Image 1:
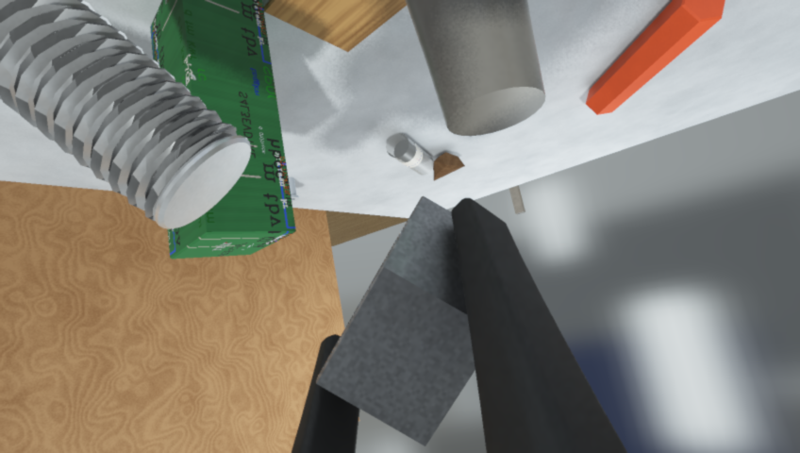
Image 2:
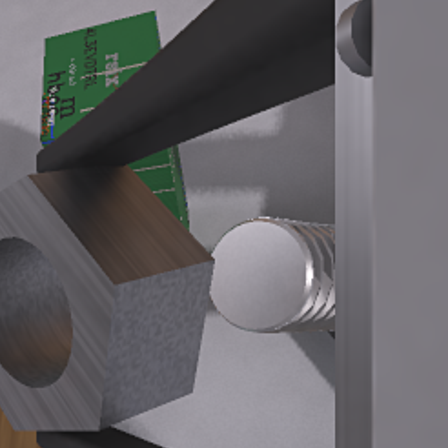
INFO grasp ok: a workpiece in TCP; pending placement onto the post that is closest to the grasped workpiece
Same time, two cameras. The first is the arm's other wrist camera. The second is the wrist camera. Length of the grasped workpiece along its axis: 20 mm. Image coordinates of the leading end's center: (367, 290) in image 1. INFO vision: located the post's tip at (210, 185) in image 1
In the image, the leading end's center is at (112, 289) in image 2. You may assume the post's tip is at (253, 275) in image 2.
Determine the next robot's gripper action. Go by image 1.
Swing the workpiece's tail end 9 degrees toward the bottom of the picture and 6 degrees further from the camera, pivoting on its leading end. Move the workpiece 4 mm toward the bottom of the picture. Then guide it straight on.
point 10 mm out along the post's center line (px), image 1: (250, 219)
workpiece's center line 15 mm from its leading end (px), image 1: (431, 326)
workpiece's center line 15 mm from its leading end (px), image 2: (46, 306)
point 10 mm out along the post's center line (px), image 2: (221, 274)
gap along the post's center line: 37 mm
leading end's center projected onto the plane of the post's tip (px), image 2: (243, 290)
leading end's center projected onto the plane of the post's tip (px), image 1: (224, 171)
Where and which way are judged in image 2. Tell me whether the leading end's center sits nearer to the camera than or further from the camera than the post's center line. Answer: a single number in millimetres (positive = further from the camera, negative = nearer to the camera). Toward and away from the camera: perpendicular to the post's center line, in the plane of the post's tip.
2
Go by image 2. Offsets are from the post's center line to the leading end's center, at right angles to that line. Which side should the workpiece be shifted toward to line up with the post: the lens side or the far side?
the lens side
